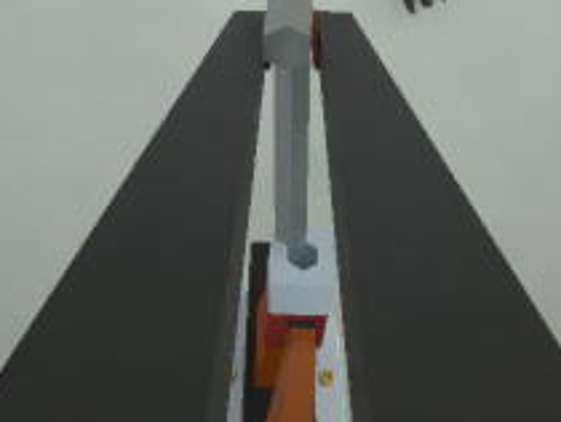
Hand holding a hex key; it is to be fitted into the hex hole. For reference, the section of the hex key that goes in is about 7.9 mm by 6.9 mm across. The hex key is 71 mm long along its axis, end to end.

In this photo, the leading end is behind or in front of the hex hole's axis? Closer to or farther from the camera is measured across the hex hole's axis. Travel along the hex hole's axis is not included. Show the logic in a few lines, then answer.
Leading end at (290, 233), hex hole at (303, 255)
Gap along the axis ≈ 11.0 mm
Pushed straight in, it lands at (285, 265)
Its miss has a component of 13.6 px toward the viewer
Scale that way ≈ 3.82 px/mm
Offset = 13.6 / 3.82 = 3.6 mm
Answer: in front
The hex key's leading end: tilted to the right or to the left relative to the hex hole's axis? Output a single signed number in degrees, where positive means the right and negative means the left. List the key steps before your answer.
Leading end at (290, 233)
50 mm back along its center line: (292, 48)
If it were straight, that would be at (319, 50)
The difference has a component of 26.9 px to the left
At about 5.41 px/mm, that's 26.9 / 5.41 = 5.0 mm
Its back end leans asin(5.0 / 50) = 6° that way, so its leading end points to the right
Answer: 6
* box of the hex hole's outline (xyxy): [287, 240, 318, 270]
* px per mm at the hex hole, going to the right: 4.3
